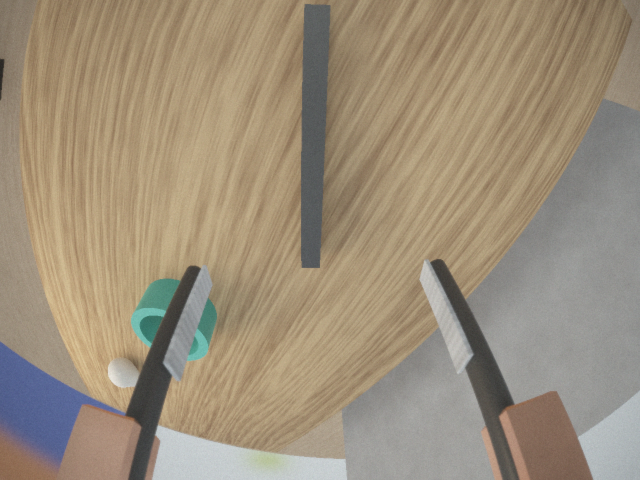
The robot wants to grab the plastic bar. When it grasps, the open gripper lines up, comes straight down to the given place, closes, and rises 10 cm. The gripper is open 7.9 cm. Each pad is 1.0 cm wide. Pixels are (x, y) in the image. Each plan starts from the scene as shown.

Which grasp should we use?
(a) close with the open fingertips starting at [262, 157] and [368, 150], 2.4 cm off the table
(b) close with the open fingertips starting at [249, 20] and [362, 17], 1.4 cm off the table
(b)

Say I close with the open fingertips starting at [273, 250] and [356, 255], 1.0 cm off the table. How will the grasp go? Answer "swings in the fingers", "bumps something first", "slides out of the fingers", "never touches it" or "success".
success

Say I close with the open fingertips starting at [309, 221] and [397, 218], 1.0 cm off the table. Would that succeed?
No.

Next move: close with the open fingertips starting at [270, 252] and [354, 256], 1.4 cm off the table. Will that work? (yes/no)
yes

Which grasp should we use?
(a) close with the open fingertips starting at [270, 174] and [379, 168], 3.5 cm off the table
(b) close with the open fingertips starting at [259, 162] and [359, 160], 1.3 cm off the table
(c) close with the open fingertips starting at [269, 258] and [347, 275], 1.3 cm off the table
(b)

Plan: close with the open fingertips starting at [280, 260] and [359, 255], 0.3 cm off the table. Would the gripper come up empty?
No

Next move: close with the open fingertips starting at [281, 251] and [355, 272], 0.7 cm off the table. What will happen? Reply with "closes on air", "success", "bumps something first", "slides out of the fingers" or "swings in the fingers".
slides out of the fingers

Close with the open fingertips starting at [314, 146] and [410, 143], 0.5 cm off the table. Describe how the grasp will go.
A finger hits the plastic bar on the way in.

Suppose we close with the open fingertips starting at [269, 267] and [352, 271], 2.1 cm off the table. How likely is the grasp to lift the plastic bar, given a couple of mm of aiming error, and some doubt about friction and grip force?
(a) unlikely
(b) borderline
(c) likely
b
